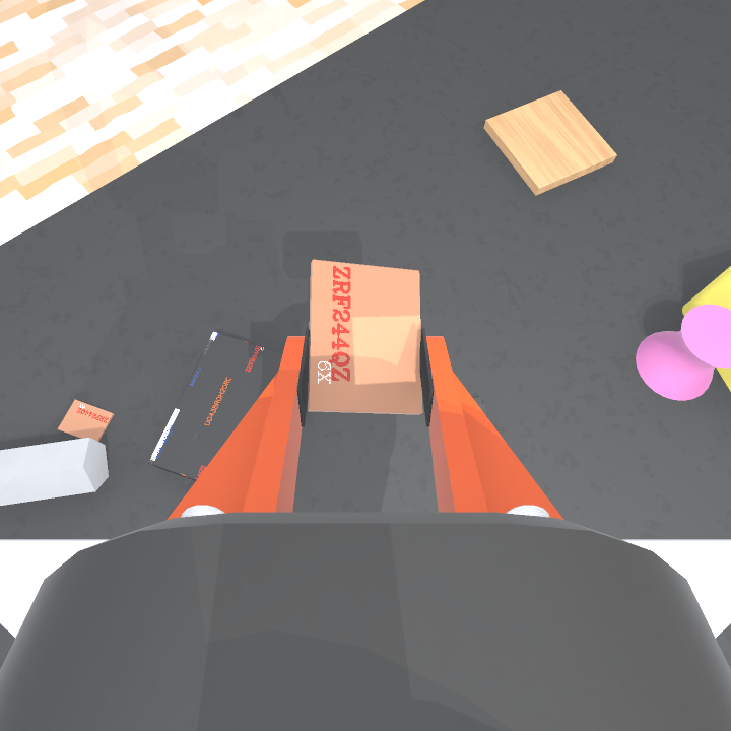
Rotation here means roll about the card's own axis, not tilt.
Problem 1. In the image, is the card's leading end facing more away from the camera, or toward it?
away
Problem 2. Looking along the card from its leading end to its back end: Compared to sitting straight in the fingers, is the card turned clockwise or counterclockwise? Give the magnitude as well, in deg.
15 deg counterclockwise
